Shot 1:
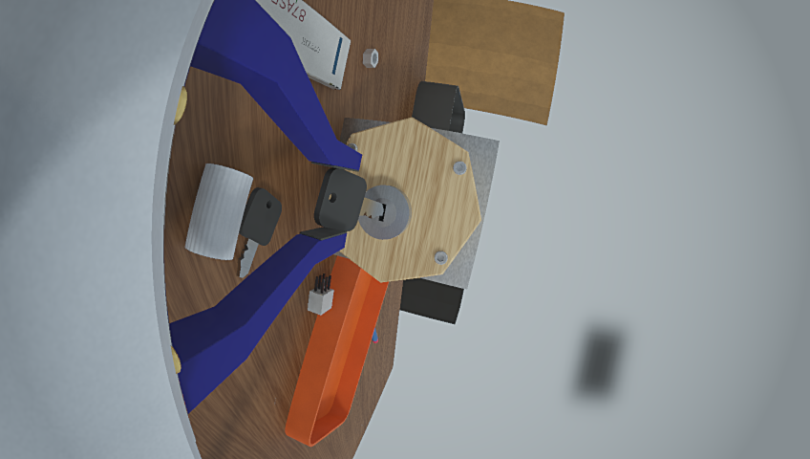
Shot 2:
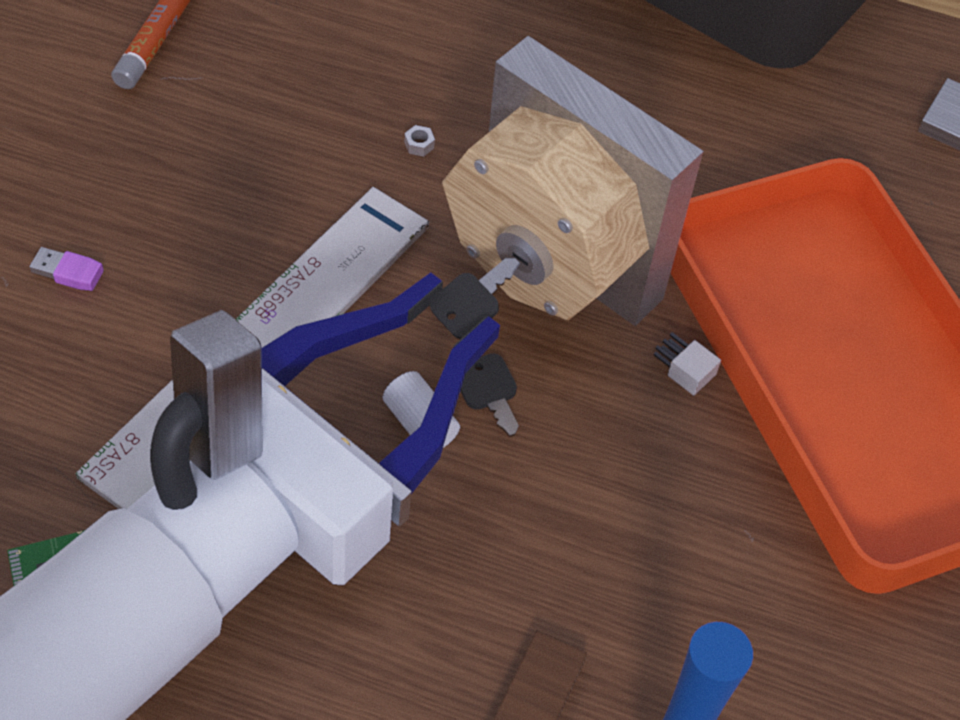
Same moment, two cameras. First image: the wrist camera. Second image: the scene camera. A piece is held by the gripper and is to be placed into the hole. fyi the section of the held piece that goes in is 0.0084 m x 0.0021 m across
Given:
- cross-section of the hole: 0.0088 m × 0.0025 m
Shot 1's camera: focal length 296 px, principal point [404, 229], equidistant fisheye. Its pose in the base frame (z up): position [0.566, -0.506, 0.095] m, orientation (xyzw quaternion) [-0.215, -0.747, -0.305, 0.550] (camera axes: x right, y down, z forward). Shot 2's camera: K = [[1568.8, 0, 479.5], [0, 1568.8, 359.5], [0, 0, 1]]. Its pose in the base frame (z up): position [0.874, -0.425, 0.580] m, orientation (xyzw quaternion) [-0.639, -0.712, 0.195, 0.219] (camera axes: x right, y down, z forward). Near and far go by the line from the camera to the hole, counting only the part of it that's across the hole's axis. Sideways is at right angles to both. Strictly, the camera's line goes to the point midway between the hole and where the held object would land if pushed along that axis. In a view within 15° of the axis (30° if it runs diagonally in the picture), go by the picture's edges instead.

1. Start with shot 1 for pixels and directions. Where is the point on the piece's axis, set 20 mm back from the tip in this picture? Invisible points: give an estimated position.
[356, 204]
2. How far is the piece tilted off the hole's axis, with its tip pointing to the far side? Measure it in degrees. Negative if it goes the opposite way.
-12.9
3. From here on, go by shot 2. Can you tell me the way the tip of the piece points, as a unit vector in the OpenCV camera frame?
[0.76, -0.64, 0.13]
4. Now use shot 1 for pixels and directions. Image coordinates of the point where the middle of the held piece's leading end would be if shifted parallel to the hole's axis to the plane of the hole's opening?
[382, 212]
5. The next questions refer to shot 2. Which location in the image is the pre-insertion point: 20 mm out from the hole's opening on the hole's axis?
[489, 286]
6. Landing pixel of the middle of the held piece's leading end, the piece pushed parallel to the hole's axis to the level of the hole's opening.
[520, 259]
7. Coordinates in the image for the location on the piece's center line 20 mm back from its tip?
[481, 291]
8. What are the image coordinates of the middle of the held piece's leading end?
[517, 261]
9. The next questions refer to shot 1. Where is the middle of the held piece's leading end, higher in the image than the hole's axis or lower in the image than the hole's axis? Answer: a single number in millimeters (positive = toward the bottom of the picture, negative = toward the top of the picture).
-0.1
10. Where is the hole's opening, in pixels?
[382, 212]
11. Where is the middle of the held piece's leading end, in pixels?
[381, 212]
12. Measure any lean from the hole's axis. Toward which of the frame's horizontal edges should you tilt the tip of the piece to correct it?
Toward the top edge
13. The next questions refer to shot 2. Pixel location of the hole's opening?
[520, 259]
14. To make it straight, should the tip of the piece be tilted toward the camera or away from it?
The tip should be tilted 19.6° away from the camera.
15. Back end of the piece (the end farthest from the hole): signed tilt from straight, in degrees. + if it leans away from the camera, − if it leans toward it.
19.6°
